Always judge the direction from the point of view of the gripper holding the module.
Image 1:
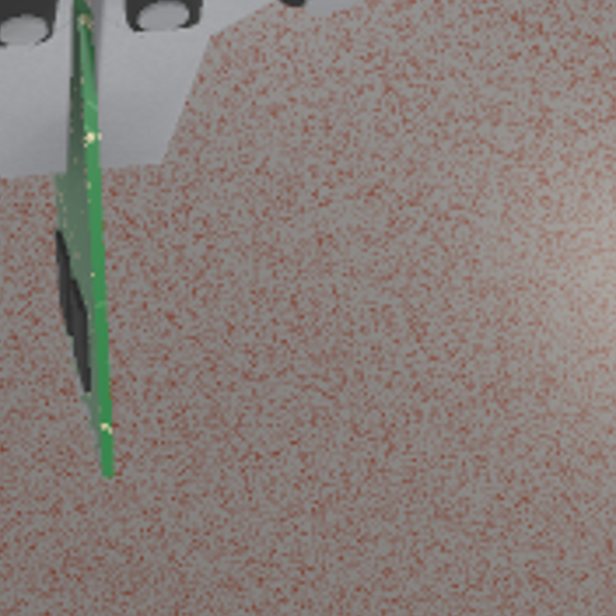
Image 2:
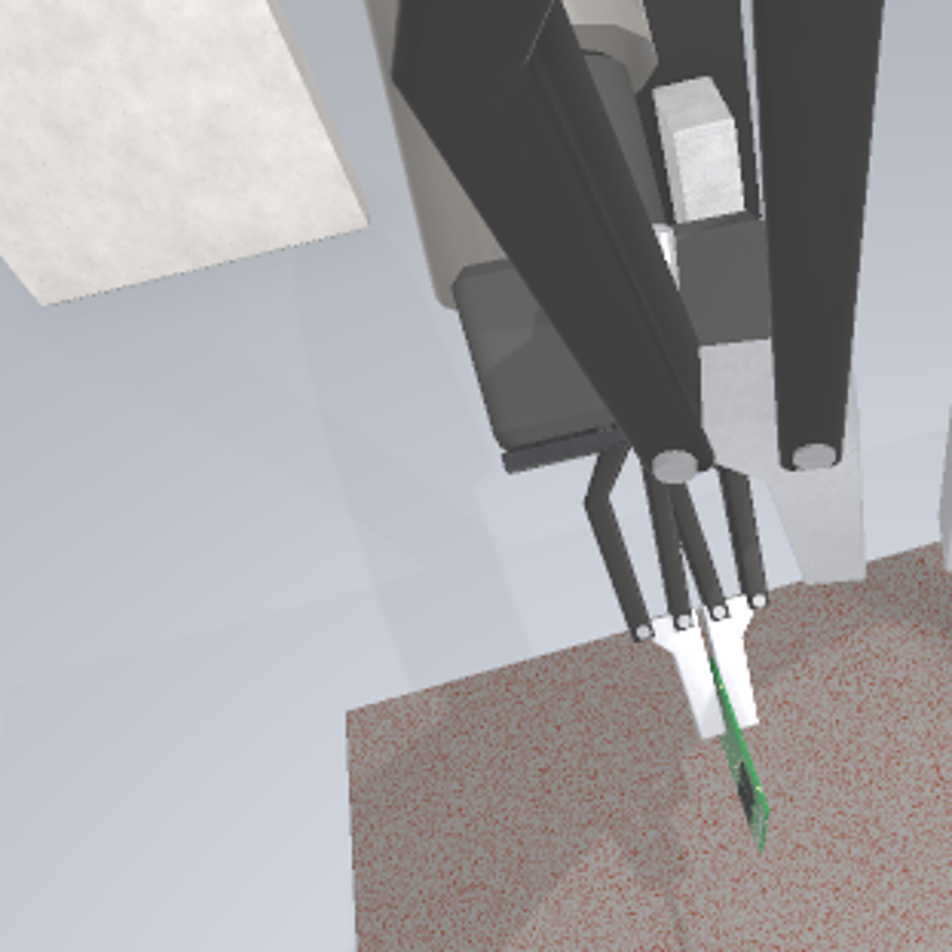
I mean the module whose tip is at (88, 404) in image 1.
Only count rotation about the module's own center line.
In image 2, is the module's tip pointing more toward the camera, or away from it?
Toward
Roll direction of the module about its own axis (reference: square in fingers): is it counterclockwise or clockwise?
Counterclockwise
